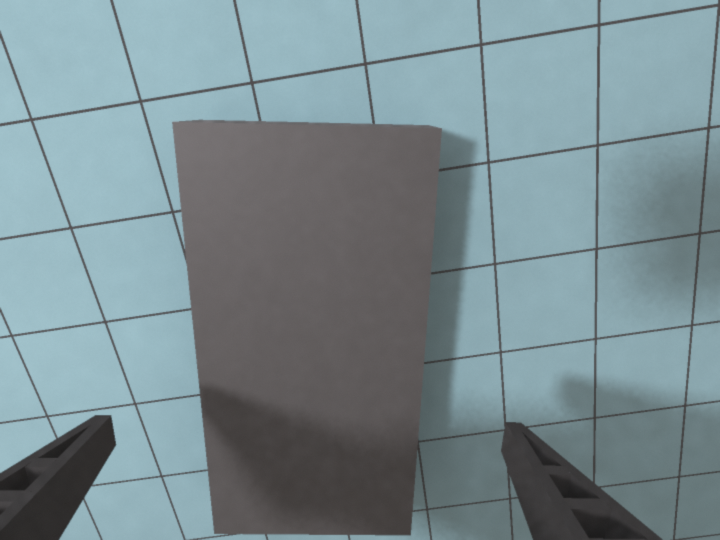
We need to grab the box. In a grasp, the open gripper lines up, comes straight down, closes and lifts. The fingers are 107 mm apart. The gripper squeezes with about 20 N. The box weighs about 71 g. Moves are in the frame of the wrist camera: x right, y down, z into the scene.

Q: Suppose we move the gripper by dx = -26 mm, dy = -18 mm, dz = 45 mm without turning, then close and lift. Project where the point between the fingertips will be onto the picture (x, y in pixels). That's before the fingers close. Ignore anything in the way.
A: (252, 343)

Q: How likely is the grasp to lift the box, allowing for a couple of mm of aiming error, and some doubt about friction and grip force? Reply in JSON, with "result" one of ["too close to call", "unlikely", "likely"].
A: {"result": "unlikely"}

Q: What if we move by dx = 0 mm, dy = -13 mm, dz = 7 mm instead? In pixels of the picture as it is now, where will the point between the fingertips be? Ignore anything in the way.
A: (312, 379)

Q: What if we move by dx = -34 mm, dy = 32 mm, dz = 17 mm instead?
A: (205, 518)

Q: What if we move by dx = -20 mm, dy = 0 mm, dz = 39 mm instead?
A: (265, 395)

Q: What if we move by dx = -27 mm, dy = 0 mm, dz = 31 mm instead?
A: (241, 401)
